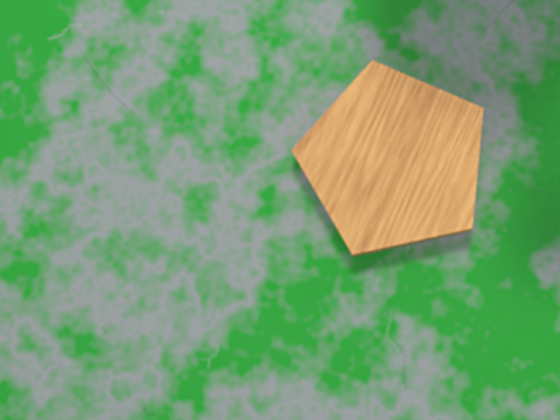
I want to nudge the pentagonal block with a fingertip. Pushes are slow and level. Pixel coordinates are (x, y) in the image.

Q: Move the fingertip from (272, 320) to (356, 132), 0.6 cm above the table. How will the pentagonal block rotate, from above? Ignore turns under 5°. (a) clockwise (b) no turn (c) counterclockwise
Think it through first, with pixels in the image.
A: In the image, it goes mostly up.
The center of mass is at (394, 162).
The push's line passes left of the center of mass.
Pushing up, left of the center of mass, turns it clockwise.
Answer: a
